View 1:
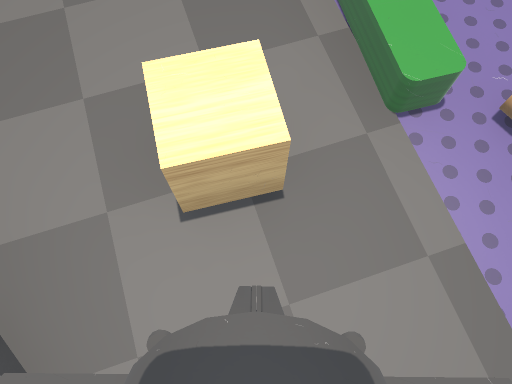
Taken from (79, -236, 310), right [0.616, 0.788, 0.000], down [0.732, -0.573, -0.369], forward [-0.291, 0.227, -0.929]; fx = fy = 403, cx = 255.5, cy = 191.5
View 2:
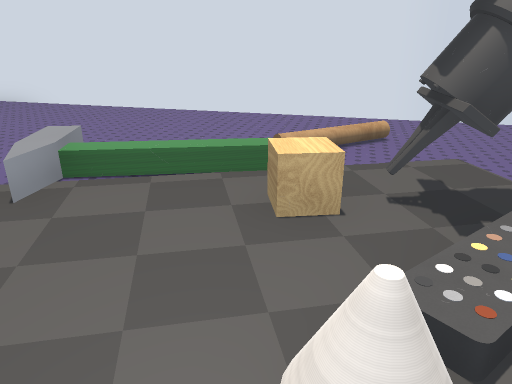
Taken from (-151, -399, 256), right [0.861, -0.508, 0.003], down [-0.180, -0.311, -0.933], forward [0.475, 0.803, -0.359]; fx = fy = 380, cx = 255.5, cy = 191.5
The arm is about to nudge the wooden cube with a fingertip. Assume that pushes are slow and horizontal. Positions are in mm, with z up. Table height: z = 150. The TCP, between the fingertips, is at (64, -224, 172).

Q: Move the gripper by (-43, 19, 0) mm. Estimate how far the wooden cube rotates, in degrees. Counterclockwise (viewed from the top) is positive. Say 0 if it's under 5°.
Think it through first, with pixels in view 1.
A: The push goes from (256, 290) to (226, 167).
In view 1, it goes mostly up.
The center of mass is at (218, 131).
The push's line passes through the center of mass.
Pushing up, through the center of mass, slides it with almost no turn.
Answer: 0

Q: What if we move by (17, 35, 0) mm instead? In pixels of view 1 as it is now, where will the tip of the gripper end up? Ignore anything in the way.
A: (367, 267)

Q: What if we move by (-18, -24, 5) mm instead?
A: (165, 290)
